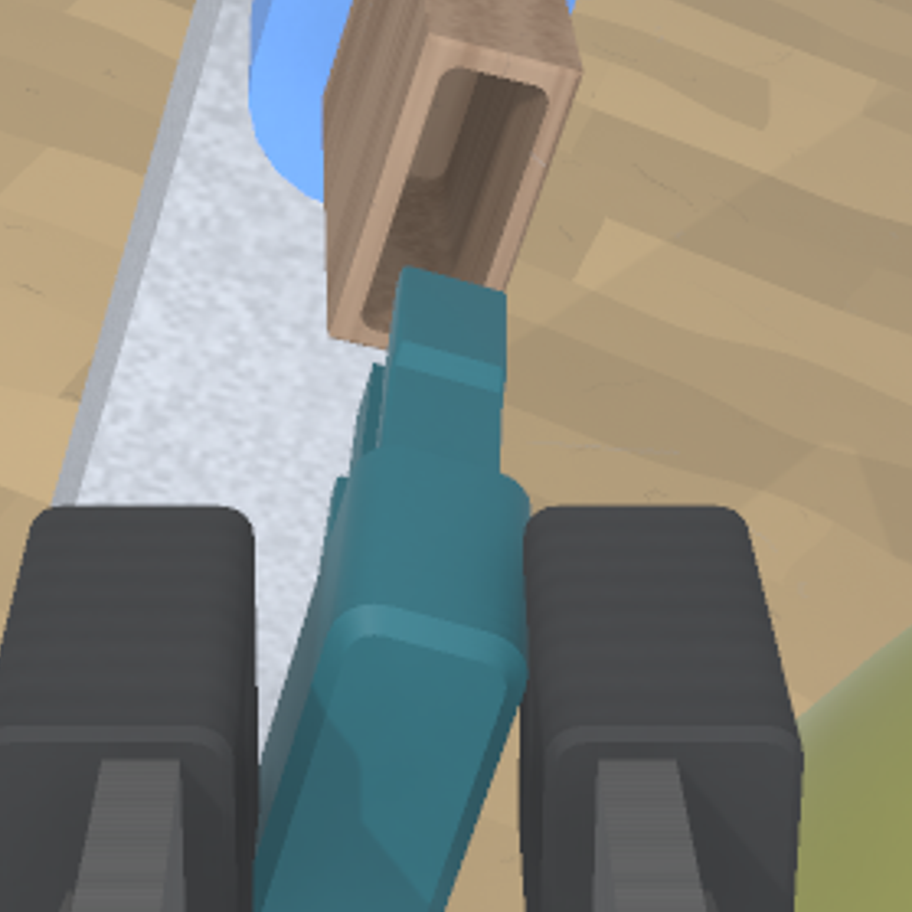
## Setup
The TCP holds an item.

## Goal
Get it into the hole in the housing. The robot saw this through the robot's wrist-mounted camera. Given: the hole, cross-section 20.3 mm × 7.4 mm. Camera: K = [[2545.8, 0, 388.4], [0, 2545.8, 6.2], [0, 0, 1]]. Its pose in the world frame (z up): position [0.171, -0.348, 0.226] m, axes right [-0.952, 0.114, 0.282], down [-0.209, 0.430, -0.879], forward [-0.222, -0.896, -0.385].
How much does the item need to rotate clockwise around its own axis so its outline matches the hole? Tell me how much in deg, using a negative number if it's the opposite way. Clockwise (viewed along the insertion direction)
1.1
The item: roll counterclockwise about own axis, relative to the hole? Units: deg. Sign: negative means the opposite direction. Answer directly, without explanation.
1.1
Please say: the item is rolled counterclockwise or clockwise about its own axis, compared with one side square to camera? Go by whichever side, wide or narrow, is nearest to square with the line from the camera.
Clockwise
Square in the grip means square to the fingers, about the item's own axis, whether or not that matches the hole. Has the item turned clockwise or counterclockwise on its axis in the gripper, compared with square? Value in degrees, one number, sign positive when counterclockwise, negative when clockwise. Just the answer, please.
-15.3
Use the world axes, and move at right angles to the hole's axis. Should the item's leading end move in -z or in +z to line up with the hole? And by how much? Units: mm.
+z, 7 mm
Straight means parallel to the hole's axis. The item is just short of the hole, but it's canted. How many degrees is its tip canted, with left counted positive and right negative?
-5.5°
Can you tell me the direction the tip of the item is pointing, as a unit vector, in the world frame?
[-0.19, -0.98, -0.01]
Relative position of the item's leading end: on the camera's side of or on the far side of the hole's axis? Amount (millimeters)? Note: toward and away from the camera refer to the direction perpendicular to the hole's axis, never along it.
Far side, 7 mm
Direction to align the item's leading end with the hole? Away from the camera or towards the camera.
Towards
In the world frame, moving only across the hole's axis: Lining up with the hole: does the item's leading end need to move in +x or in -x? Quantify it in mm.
-x, 1 mm
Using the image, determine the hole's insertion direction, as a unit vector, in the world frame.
[-0.08, -1.00, 0.00]
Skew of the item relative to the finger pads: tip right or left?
Right
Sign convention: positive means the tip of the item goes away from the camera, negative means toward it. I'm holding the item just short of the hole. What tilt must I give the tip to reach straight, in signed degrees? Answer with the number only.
-2.7
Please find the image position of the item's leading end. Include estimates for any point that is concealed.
(417, 398)
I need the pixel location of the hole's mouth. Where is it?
(453, 210)
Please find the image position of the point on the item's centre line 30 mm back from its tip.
(386, 699)
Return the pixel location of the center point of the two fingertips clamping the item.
(388, 673)
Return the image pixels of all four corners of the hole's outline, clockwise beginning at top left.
(444, 62), (553, 90), (461, 350), (356, 326)
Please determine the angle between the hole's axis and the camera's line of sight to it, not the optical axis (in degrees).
29.1°
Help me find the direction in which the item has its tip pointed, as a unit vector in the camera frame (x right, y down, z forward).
[0.06, -0.38, 0.92]
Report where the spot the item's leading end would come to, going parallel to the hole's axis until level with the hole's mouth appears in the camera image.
(409, 301)
